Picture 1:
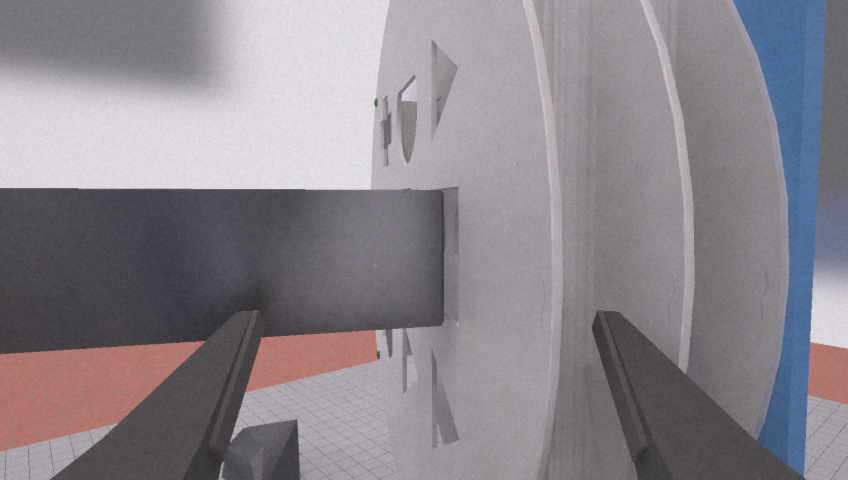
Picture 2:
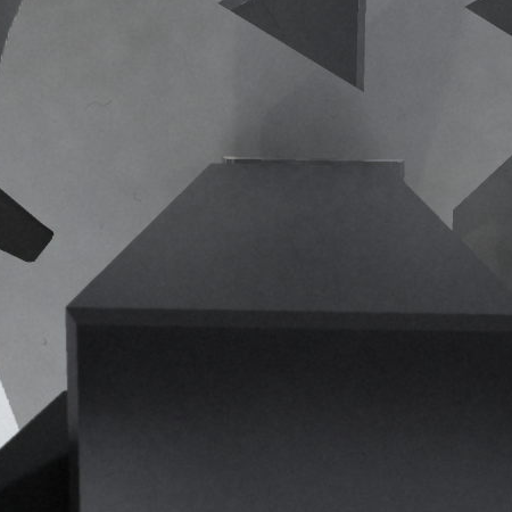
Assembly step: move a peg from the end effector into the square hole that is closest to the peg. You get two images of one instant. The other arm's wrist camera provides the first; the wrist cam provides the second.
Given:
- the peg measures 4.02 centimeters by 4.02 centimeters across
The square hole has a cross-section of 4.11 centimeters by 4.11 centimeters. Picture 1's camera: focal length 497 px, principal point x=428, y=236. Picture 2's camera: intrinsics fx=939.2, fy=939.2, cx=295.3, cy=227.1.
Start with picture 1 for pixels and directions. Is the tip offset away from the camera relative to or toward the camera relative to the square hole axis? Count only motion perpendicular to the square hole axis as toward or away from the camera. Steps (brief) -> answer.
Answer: Tip at x=428, y=252, square hole at x=439, y=250
Gap along the axis ≈ 4.7 mm
Pushed straight in, it lands at x=442, y=251
Its miss has a component of 2.5 px toward the camera
Scale that way ≈ 0.79 px/mm
Offset = 2.5 / 0.79 = 3.2 mm
So: toward

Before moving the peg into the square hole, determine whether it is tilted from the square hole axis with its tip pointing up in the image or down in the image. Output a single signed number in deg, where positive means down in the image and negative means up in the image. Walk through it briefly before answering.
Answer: Tip at x=428, y=252
50 mm back along its center line: x=271, y=256
If it were straight, that would be at x=271, y=256
The difference has a component of 0.0 px up in the image
At about 3.24 px/mm, that's 0.0 / 3.24 = 0.0 mm
Its tail end leans asin(0.0 / 50) = 0° that way
So: 0

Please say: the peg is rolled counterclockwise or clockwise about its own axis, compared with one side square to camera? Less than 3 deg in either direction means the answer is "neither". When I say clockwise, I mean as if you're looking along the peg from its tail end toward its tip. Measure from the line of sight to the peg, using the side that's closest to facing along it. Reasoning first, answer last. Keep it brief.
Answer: Across its tip, its midline runs from x=428, y=195 to x=428, y=308
Square to the camera, that would run from x=427, y=195 to x=430, y=309
So it's rolled about 6° clockwise
So: clockwise

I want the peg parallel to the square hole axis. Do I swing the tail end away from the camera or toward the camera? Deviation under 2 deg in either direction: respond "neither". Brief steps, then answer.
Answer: If it were straight, the peg would be seen about 76° from end-on
It's seen about 76° from end-on
Its tail end leans 76 - 76 = 0°
So: neither

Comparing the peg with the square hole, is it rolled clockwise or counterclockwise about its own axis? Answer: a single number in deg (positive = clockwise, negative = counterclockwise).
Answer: 0

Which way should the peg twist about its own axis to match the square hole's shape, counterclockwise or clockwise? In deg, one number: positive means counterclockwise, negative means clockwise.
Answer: 0

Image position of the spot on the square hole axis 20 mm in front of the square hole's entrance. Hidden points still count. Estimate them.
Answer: x=381, y=252

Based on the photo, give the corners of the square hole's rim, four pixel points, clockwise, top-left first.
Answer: x=425, y=192, x=457, y=188, x=457, y=324, x=425, y=299

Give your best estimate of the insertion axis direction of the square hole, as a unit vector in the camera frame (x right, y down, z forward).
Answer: [0.97, -0.02, 0.24]

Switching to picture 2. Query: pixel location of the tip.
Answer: x=298, y=250

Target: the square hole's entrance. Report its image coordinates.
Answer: x=311, y=247

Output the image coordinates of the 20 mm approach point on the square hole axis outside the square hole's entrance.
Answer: x=312, y=264

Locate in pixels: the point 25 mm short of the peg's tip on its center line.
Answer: x=298, y=273

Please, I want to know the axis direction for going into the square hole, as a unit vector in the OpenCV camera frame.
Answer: [0.01, -0.16, 0.99]

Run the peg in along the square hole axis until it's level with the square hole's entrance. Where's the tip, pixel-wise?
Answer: x=298, y=247

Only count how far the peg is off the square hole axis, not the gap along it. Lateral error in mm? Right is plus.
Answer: -3.2 mm
